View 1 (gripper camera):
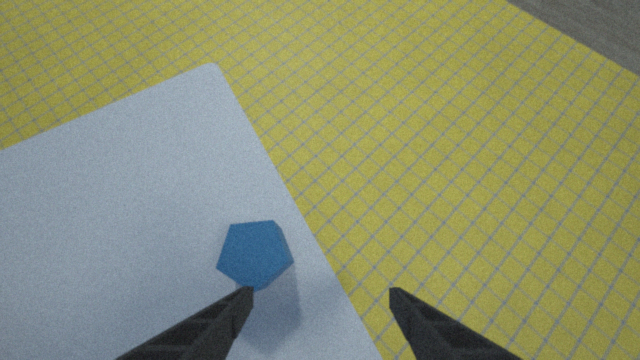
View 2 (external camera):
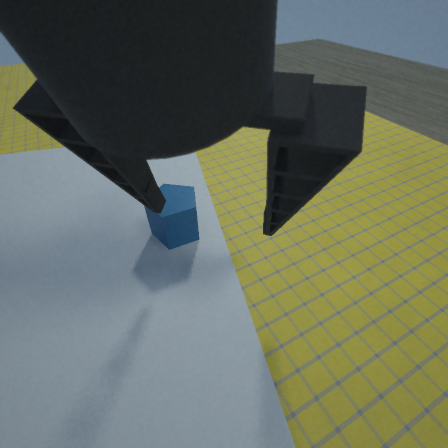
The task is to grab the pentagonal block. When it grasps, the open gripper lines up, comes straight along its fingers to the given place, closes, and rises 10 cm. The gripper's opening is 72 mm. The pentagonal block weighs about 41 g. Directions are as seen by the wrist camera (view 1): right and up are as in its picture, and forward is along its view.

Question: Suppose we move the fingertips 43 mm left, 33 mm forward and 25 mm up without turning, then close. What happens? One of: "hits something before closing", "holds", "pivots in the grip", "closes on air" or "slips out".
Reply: holds

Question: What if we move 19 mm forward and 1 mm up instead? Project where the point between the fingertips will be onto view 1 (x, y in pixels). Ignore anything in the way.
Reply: [321, 279]

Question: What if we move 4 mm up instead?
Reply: [321, 290]

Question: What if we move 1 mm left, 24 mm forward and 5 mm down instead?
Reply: [319, 286]
